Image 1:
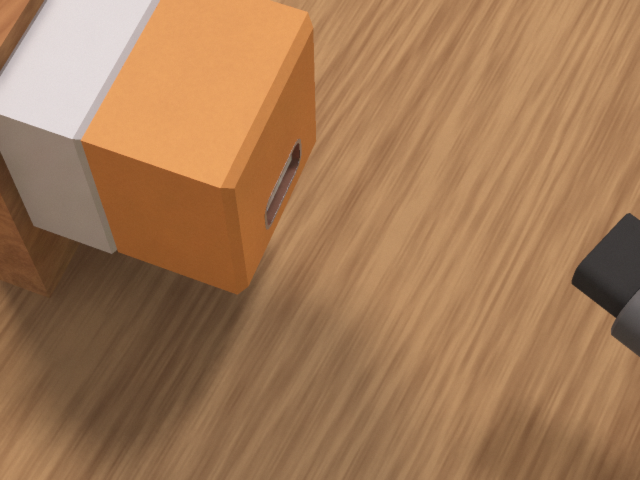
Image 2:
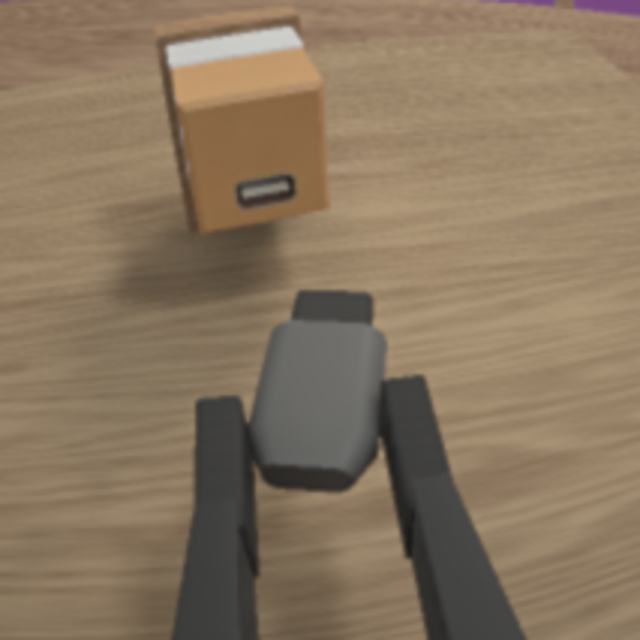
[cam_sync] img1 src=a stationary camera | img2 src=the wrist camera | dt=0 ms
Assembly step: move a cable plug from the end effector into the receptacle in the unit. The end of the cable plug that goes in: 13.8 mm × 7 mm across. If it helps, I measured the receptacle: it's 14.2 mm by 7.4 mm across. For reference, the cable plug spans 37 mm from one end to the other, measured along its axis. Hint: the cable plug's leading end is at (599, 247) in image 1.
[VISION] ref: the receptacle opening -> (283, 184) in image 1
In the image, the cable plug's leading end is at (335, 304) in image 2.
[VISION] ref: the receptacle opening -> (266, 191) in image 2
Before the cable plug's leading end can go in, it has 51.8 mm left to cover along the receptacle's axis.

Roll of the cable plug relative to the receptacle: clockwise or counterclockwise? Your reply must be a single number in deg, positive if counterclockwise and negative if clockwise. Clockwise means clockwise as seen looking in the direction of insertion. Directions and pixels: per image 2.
0.0
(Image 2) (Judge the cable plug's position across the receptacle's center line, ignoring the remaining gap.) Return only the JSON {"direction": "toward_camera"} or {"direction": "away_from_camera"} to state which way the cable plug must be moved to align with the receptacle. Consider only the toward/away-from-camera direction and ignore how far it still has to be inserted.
{"direction": "away_from_camera"}
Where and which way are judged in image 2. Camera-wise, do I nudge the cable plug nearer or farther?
farther
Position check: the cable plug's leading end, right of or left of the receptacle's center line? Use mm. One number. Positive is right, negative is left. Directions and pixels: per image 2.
5.0
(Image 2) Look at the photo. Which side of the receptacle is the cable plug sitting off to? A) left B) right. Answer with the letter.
B
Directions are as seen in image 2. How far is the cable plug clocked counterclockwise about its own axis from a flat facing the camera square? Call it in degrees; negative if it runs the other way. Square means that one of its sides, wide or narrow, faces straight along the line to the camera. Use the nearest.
9.9
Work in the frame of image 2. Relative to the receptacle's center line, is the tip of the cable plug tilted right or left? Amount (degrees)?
21.0° right
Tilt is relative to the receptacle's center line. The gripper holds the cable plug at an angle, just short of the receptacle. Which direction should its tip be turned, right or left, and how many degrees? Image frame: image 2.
Left, 21.0 degrees
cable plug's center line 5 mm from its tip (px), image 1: (625, 267)
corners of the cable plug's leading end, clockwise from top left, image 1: (631, 207), (622, 229), (568, 287), (575, 266)
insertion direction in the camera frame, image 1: [-0.93, -0.32, 0.17]
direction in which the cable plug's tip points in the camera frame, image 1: [-0.73, -0.60, 0.32]
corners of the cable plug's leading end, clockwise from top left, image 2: (295, 287), (373, 290), (374, 320), (298, 317)
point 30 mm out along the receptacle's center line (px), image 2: (292, 265)
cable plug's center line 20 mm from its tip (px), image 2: (321, 388)
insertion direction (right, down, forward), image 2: [-0.30, -0.56, 0.77]
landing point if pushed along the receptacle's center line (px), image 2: (278, 164)
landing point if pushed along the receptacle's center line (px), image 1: (290, 144)
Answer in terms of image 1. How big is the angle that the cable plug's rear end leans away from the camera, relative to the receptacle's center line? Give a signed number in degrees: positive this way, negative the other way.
-11.0
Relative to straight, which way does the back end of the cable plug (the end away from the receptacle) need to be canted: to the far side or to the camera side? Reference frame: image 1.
Far side
